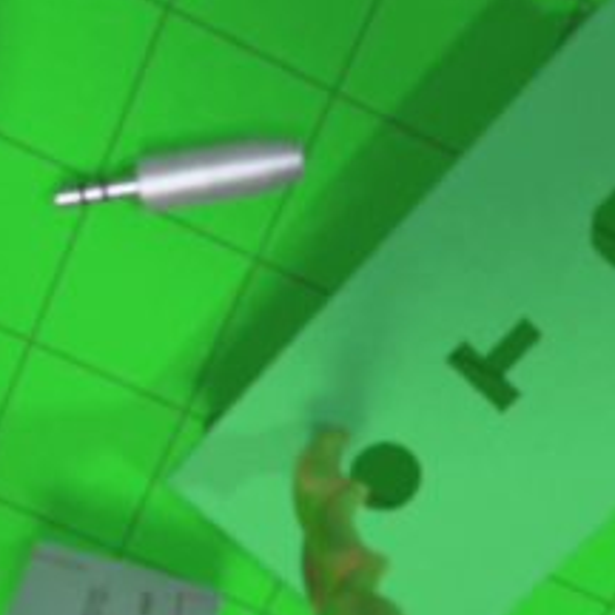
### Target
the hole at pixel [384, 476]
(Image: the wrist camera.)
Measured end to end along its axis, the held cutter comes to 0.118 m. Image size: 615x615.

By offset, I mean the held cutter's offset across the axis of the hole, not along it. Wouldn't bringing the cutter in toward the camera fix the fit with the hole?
No
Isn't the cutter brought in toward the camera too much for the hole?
Yes
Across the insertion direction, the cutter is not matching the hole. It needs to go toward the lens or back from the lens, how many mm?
Back from the lens, 6.7 mm.
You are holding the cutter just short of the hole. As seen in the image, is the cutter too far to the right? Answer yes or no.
No
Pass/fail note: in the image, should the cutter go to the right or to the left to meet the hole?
To the right
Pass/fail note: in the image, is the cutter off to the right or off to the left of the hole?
Off to the left
